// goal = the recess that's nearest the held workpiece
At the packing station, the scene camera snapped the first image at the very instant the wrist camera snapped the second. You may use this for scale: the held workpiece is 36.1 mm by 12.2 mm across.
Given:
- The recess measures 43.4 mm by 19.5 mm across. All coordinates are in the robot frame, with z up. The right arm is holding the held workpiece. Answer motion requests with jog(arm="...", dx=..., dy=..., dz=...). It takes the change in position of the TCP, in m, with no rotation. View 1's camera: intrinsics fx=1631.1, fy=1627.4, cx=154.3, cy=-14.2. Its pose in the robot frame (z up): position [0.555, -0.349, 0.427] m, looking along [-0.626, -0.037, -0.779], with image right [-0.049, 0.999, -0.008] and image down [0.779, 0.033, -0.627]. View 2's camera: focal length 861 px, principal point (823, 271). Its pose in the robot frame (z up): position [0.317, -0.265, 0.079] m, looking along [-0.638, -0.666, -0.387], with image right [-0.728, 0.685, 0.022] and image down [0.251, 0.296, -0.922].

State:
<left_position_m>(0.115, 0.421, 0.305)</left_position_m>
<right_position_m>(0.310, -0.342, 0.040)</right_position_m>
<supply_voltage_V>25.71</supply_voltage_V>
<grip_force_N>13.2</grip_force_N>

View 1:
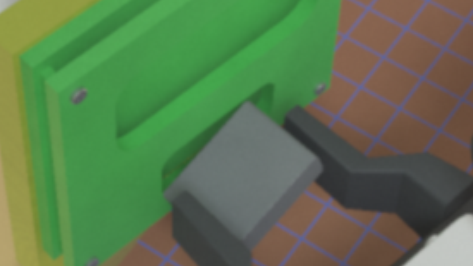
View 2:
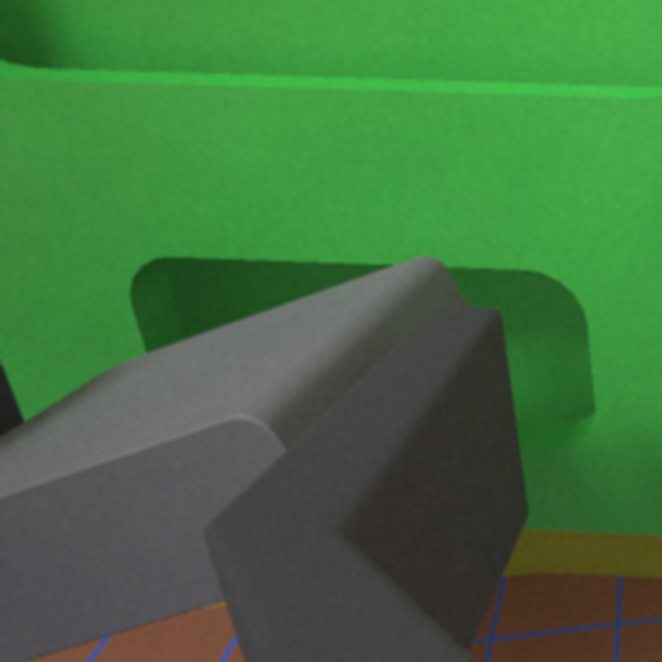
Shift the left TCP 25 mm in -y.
jog(arm="left", dx=0.000, dy=-0.025, dz=0.000)
